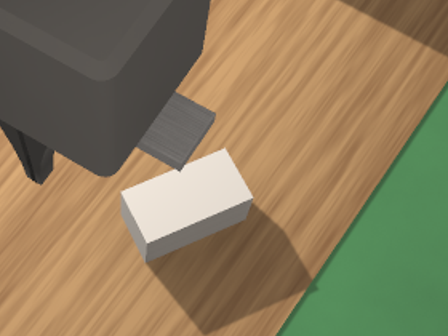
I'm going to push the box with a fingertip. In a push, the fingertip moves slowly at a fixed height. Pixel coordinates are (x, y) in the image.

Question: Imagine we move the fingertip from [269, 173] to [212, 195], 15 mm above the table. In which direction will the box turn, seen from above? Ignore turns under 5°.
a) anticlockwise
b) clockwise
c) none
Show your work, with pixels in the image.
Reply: In the image, it goes mostly left.
The center of mass is at [184, 206].
The push's line passes through the center of mass.
Pushing left, through the center of mass, slides it with almost no turn.
Answer: c
